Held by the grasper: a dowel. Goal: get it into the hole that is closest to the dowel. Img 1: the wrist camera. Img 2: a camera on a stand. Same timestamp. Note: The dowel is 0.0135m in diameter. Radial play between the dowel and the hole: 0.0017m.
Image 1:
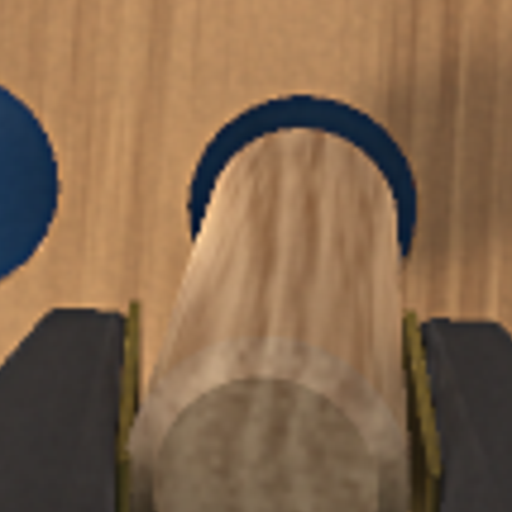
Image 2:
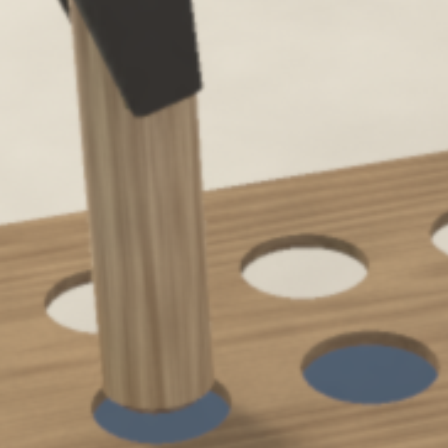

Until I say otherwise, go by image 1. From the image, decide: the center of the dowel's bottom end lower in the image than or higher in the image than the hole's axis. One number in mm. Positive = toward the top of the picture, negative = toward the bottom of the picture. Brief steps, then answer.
Tip at (303, 218), hole at (303, 210)
Gap along the axis ≈ 1.7 mm
Pushed straight in, it lands at (302, 213)
Its miss has a component of 2.3 px toward the bottom of the picture
Scale that way ≈ 13.64 px/mm
Offset = 2.3 / 13.64 = 0.2 mm
Final answer: -0.2

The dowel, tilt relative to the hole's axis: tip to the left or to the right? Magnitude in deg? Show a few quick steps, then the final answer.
Tip at (303, 218)
50 mm back along its center line: (272, 438)
If it were straight, that would be at (342, 445)
The difference has a component of 69.8 px to the left
At about 20.09 px/mm, that's 69.8 / 20.09 = 3.5 mm
Its back end leans asin(3.5 / 50) = 4° that way, so its tip points to the right
Final answer: 4° right
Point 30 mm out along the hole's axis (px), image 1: (322, 322)
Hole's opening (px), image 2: (161, 404)
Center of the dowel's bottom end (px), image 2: (158, 392)
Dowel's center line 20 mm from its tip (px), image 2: (147, 241)
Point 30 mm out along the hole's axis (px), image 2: (148, 182)
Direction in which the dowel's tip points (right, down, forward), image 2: [0.08, 0.89, 0.46]
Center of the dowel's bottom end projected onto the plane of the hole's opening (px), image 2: (159, 404)

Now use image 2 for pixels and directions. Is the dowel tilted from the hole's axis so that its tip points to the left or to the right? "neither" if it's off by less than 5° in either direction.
neither
